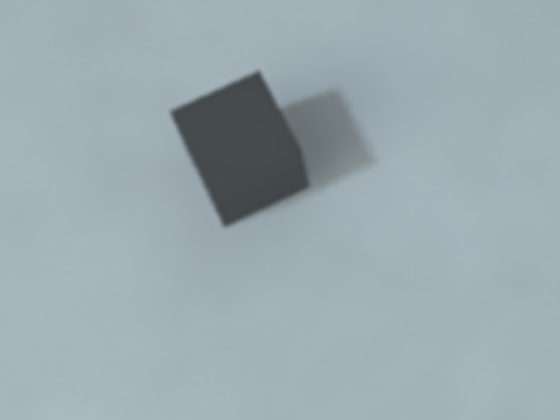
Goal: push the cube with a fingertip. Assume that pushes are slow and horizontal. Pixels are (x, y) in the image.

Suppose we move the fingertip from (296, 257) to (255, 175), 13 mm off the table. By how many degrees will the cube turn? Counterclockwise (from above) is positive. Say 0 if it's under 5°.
0
